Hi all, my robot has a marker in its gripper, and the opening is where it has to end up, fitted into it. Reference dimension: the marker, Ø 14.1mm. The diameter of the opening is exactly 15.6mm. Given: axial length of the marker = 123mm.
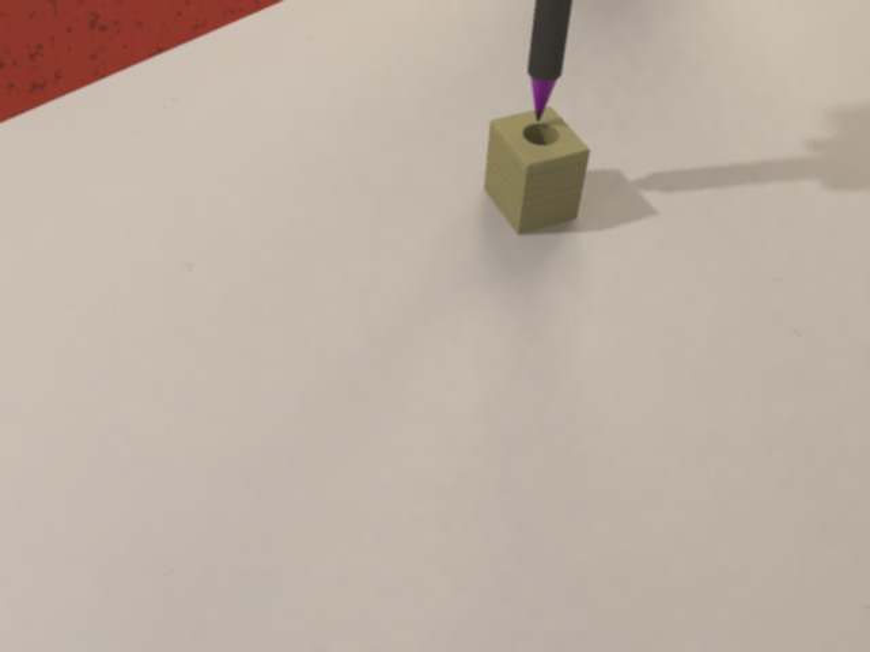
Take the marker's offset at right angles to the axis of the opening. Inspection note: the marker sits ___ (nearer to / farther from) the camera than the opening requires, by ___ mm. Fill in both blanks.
Farther from, 7.2 mm

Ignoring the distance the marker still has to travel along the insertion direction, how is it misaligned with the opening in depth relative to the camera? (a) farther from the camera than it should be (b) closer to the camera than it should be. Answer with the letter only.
a

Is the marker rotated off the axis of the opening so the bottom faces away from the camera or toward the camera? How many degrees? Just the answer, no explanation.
3 deg toward

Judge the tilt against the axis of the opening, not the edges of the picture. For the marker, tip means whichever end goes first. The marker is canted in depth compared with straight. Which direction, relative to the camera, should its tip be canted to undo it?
Away from the camera
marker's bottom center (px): [538, 120]
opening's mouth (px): [541, 134]
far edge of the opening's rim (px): [542, 123]
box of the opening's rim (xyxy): [522, 123, 559, 145]
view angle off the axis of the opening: 55 deg
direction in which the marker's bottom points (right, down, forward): [-0.03, 0.71, 0.70]
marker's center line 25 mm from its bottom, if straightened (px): [545, 68]
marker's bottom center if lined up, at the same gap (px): [541, 131]
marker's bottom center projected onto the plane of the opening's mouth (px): [537, 123]
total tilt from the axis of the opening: 3 deg
